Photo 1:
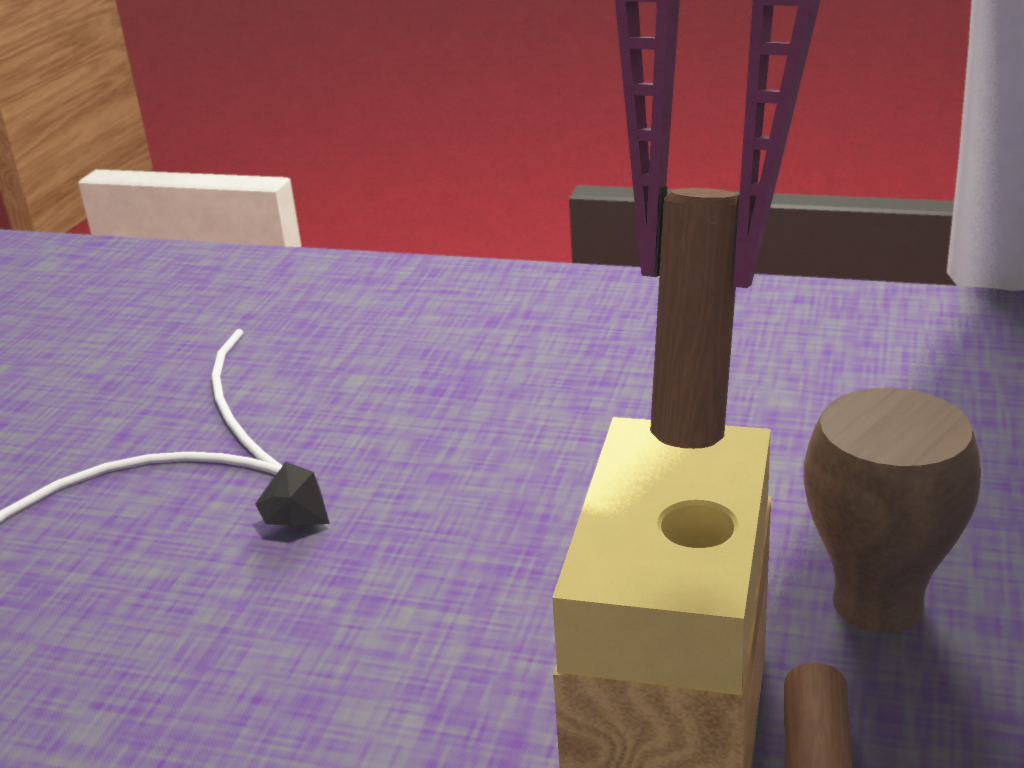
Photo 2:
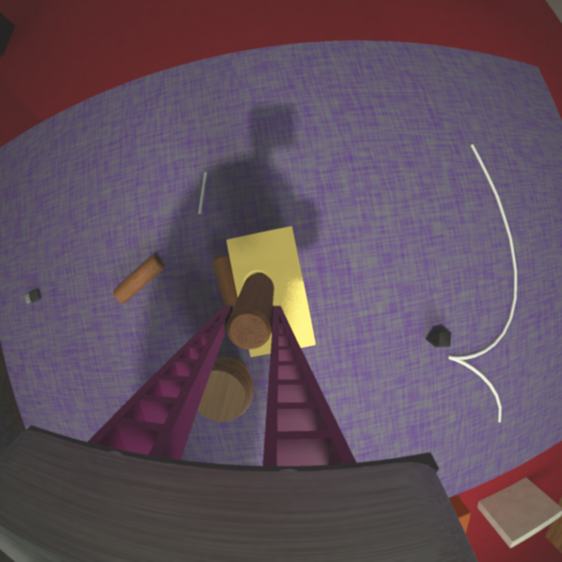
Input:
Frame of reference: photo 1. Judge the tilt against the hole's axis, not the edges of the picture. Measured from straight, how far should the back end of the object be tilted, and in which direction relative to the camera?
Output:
14°, toward the camera

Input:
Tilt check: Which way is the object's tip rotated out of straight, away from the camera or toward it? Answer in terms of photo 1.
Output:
The tip is rotated 14° toward the camera.

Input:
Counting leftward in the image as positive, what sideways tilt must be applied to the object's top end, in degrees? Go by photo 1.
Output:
4°

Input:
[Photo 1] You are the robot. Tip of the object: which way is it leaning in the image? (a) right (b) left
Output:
b

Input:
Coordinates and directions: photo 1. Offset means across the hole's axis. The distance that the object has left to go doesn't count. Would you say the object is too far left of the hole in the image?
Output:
Yes

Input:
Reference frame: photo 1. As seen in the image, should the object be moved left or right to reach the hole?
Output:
Right

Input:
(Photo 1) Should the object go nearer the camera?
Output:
Yes
